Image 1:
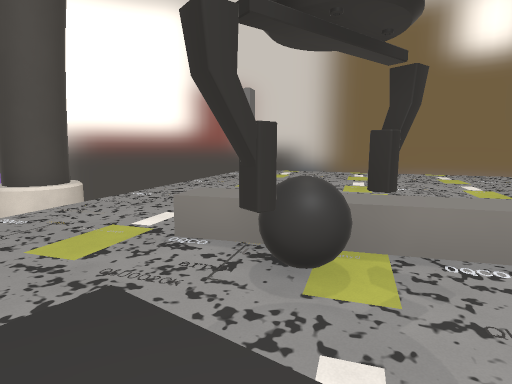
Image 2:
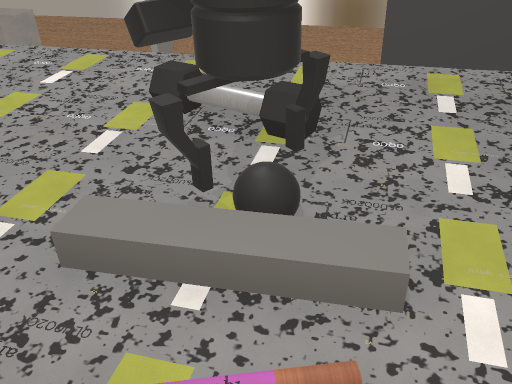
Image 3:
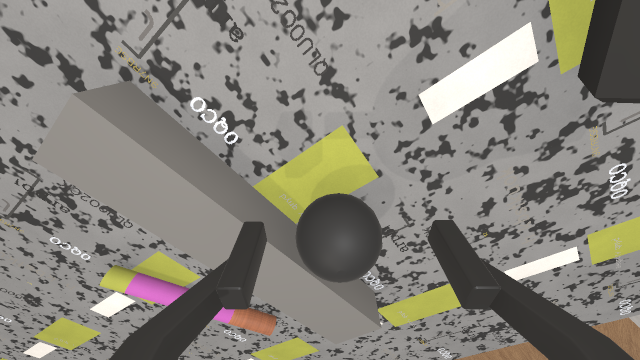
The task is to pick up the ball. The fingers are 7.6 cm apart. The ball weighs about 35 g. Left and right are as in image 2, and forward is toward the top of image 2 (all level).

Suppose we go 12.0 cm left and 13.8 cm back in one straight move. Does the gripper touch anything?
Yes.
